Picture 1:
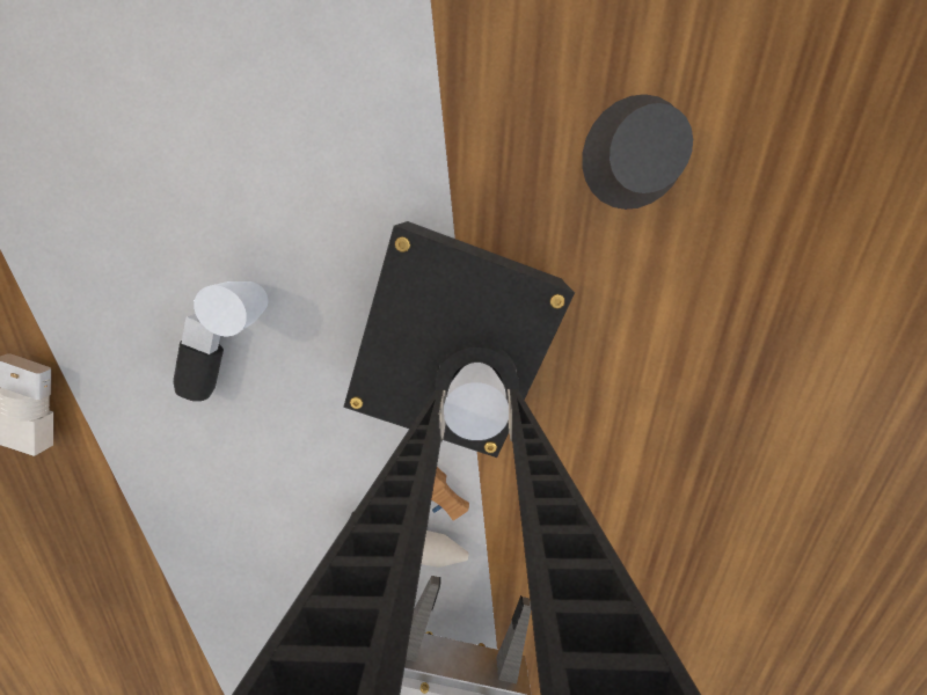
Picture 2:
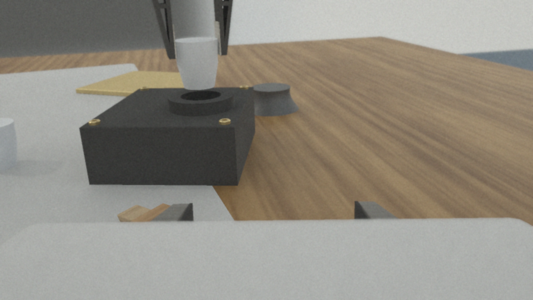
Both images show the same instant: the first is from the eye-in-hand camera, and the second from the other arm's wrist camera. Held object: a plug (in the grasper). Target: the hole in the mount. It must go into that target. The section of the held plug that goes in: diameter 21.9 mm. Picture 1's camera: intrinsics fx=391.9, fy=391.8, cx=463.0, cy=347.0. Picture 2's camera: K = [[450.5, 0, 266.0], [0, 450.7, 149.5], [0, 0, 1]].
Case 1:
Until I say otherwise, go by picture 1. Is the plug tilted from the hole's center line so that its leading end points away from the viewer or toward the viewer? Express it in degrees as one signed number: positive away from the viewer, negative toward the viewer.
0
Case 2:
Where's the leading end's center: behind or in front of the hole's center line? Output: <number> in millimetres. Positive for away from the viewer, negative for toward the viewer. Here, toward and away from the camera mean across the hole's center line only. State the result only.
-4
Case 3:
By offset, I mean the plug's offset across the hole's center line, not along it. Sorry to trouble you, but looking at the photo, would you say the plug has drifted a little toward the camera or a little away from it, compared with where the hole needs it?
toward
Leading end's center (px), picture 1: [477, 380]
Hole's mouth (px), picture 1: [476, 386]
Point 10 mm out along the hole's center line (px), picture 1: [476, 397]
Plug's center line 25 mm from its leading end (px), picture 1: [476, 412]
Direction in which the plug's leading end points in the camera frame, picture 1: [0.05, -0.36, 0.93]
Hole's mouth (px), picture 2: [200, 95]
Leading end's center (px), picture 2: [199, 86]
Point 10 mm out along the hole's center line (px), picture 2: [199, 77]
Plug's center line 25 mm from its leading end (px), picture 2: [195, 40]
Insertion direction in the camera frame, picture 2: [0.03, 0.94, 0.35]
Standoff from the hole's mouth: 4 mm
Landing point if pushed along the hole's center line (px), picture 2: [200, 93]
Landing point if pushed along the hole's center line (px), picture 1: [477, 376]
